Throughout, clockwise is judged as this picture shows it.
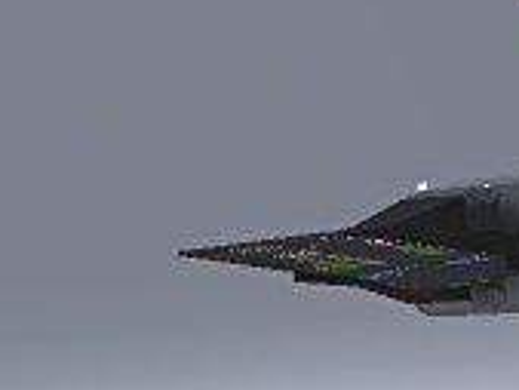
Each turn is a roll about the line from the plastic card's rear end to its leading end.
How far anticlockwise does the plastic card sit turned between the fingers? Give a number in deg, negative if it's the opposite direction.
-11
